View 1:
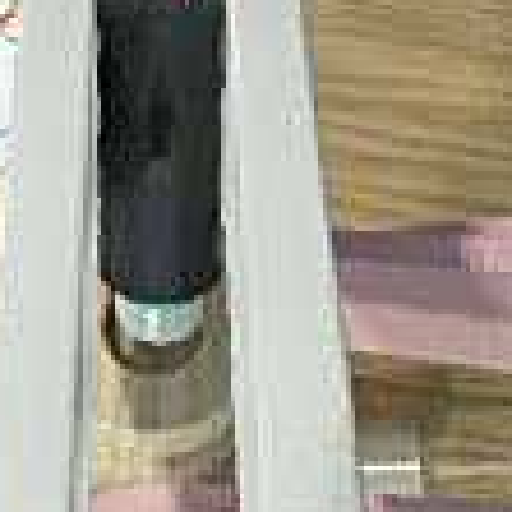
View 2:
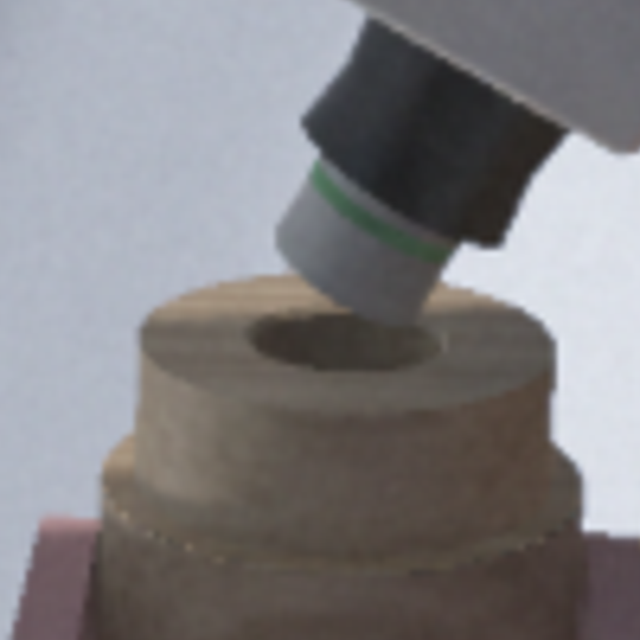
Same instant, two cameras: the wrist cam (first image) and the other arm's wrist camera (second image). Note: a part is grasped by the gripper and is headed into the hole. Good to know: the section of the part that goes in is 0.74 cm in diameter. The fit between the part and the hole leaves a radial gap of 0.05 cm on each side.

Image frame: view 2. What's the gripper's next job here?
Tilt the part's rear end 29 deg left, pivoting on its leading end. Move the part 0.7 mm farther from the camera. Then guide it straight in.
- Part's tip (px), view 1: (160, 315)
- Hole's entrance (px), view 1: (152, 325)
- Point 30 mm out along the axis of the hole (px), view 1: (142, 170)
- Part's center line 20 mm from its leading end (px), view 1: (160, 117)
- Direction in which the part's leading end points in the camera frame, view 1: [0.01, 0.90, 0.44]
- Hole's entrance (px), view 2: (347, 336)
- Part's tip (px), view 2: (341, 278)
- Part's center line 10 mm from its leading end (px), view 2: (458, 89)
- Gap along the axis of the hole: 2.9 mm
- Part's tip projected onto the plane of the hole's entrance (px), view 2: (339, 342)
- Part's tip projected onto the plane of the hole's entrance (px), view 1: (160, 328)

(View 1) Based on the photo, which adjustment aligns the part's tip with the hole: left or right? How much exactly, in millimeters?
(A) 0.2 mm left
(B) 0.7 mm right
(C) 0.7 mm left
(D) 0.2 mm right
C
